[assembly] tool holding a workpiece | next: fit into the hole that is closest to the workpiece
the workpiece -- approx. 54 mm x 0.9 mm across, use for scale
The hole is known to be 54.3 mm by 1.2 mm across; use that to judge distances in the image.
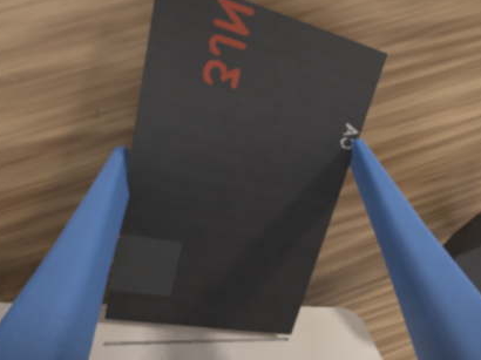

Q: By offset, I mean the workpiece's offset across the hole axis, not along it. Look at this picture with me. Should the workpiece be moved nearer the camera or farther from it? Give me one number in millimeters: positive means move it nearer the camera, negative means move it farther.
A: +1.5 mm

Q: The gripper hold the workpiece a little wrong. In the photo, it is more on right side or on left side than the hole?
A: Left side

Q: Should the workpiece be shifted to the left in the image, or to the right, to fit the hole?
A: It should be shifted to the right.

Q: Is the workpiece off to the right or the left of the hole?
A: It's off to the left.

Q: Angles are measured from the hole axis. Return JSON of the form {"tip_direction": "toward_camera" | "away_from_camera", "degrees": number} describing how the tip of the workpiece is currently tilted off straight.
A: {"tip_direction": "toward_camera", "degrees": 13}

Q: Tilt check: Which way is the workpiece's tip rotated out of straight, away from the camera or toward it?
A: The tip is rotated 13° toward the camera.

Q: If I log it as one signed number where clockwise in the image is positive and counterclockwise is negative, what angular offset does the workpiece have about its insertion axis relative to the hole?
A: 7°
